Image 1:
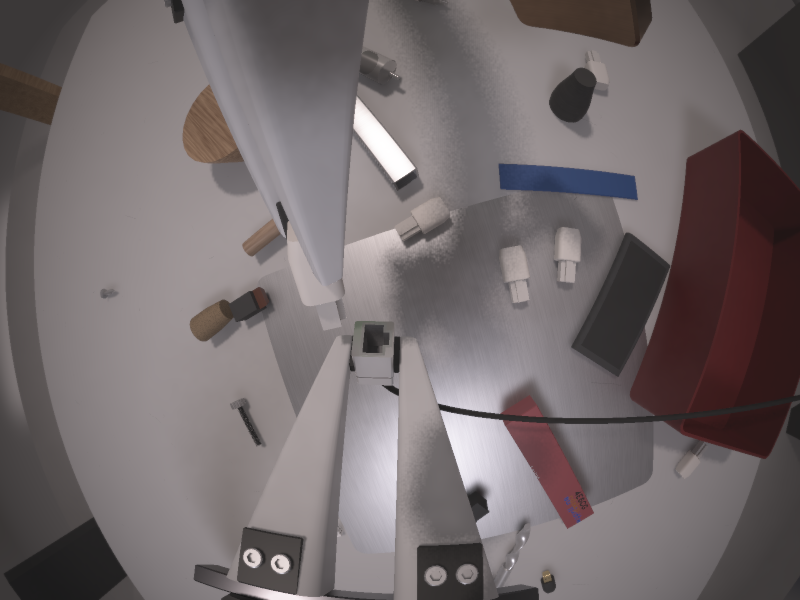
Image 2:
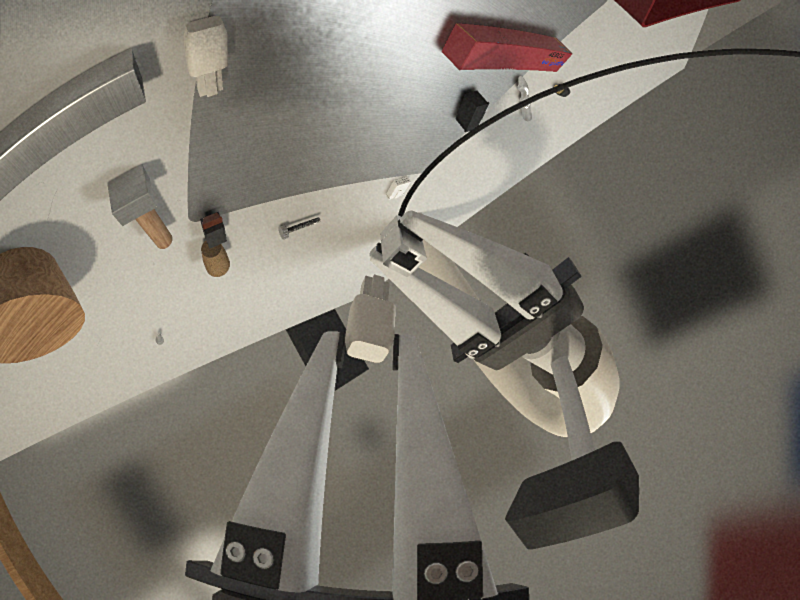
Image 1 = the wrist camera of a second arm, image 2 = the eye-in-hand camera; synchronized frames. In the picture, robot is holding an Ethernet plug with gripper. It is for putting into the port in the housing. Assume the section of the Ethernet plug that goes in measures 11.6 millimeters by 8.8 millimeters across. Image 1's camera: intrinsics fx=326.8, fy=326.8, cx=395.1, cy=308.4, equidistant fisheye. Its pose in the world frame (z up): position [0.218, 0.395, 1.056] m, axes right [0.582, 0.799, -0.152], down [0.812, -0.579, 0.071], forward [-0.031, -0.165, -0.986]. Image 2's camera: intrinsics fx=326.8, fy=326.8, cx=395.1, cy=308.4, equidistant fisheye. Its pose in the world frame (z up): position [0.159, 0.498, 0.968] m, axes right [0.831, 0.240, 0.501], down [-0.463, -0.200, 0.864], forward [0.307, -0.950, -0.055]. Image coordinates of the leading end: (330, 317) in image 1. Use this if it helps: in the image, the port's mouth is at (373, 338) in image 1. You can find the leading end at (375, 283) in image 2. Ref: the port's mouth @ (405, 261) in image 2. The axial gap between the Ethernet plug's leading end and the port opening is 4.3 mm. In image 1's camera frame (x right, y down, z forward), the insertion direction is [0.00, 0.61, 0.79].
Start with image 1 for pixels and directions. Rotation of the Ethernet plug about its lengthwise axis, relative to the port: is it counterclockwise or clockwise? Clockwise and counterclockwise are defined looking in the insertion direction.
counterclockwise

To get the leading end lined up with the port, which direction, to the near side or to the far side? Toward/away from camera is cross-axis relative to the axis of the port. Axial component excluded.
near side

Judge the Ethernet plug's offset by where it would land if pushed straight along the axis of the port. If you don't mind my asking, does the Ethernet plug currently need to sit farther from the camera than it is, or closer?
closer

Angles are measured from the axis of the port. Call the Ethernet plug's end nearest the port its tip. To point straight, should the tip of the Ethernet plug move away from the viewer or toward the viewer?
away
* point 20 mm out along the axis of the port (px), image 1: (369, 303)
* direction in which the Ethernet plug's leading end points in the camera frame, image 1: [0.05, 0.70, 0.71]
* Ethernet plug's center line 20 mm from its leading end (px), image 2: (371, 316)
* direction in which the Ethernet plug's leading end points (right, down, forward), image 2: [0.04, -0.74, 0.67]
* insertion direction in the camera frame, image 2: [-0.09, -0.76, 0.65]
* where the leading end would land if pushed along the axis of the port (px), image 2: (374, 277)
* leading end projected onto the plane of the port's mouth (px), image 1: (332, 324)
